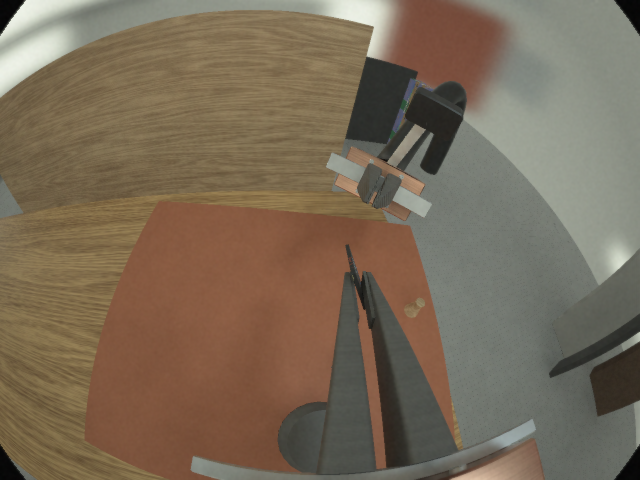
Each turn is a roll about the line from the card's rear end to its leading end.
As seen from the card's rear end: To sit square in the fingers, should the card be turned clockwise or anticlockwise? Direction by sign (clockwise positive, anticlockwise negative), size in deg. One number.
20
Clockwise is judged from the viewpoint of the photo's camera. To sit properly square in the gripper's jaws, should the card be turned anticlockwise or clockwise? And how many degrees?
20° clockwise
